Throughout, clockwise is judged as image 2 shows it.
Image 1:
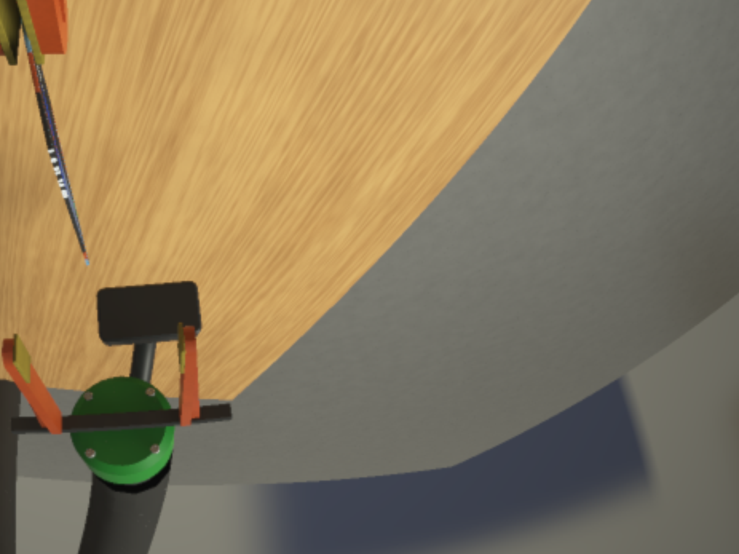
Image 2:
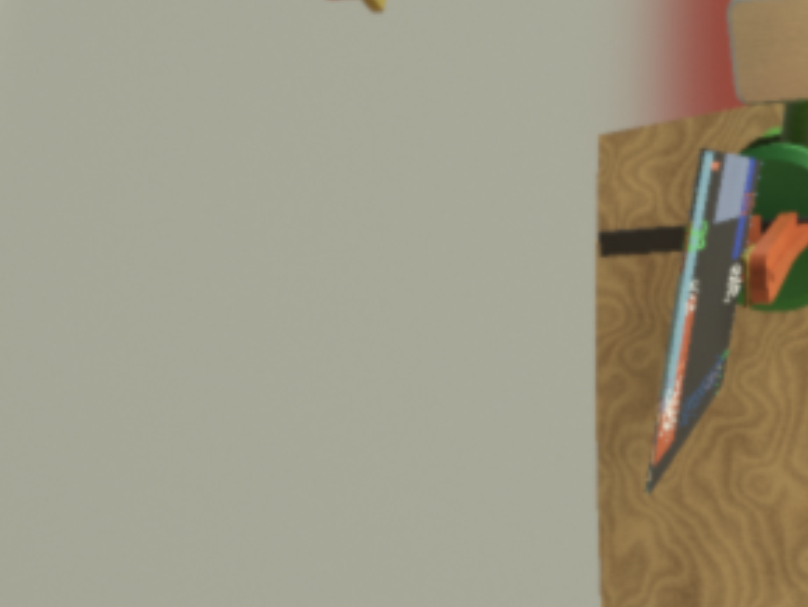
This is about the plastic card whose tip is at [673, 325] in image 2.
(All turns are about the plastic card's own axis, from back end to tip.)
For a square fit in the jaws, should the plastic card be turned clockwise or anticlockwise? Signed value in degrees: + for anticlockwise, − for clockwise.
14
